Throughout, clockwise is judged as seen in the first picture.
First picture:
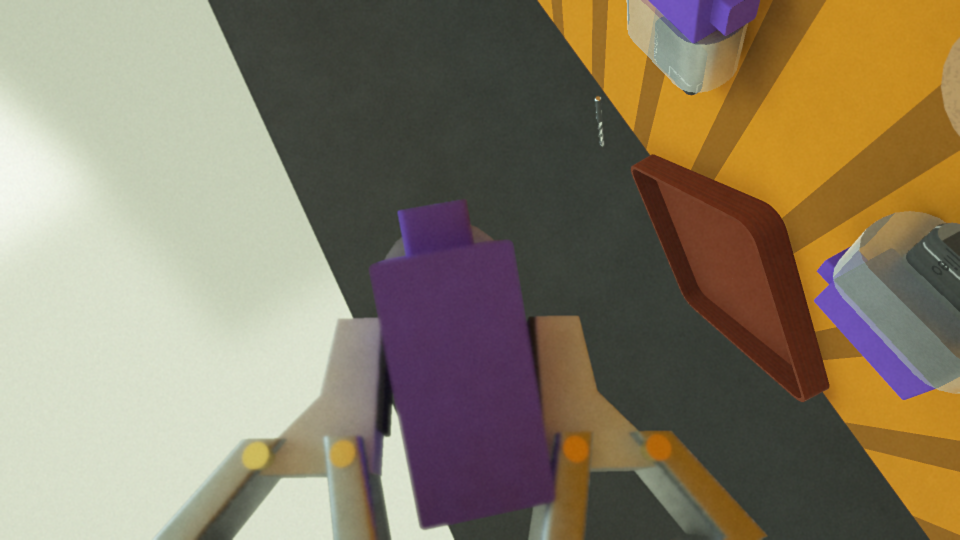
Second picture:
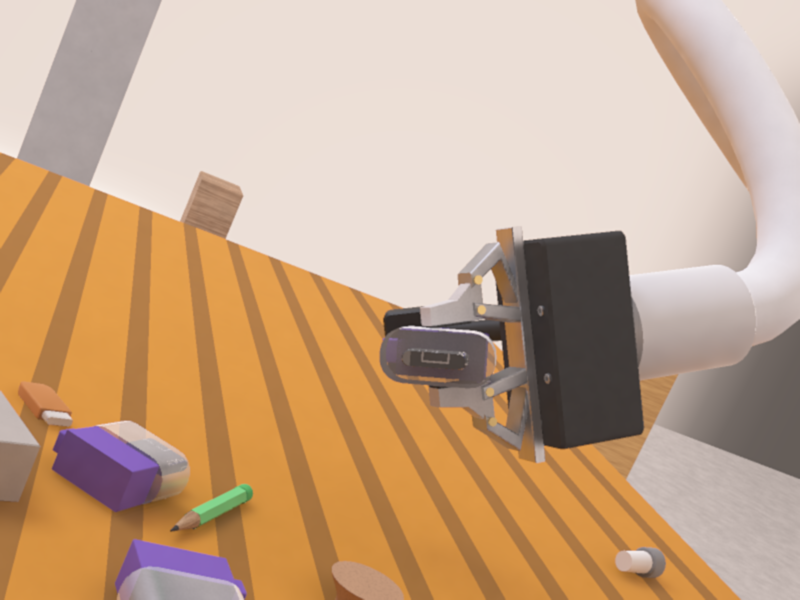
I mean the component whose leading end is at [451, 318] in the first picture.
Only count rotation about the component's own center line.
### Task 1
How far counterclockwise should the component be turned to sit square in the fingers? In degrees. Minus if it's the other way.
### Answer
-9.7
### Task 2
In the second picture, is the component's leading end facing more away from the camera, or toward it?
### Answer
toward
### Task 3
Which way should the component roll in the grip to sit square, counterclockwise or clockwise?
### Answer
clockwise
